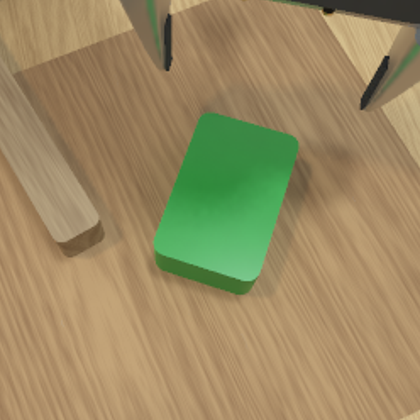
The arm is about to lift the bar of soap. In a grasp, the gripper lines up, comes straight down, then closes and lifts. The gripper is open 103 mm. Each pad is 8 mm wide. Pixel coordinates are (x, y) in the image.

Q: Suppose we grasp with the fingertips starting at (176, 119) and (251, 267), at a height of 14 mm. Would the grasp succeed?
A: No.
